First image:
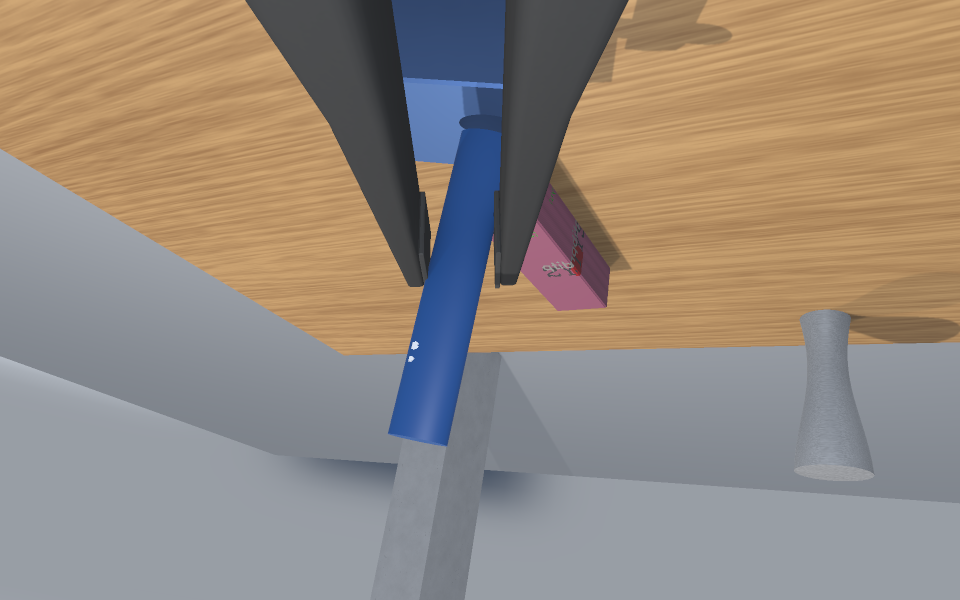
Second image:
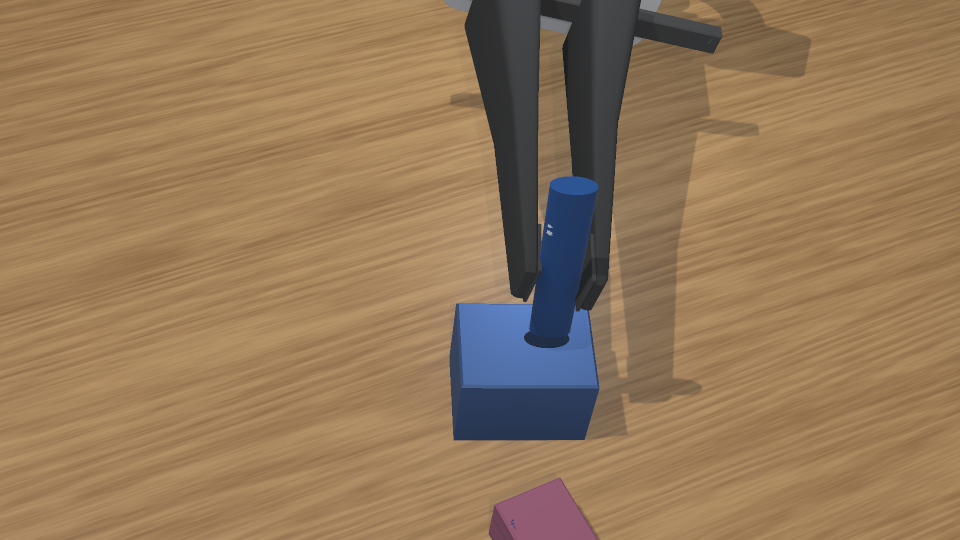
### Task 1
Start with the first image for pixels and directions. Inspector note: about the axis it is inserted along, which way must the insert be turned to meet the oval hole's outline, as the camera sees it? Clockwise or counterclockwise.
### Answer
counterclockwise
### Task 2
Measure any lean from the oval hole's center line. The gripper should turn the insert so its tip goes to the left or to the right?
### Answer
So the tip goes to the left.
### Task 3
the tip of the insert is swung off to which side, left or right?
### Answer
right
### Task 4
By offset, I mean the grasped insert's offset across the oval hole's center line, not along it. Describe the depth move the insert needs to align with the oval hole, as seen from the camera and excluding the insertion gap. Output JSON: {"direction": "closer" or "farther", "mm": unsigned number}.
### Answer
{"direction": "farther", "mm": 1}
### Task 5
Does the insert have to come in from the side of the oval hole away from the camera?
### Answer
No
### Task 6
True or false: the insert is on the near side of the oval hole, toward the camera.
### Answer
True
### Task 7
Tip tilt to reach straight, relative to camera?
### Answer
6° away from the camera.
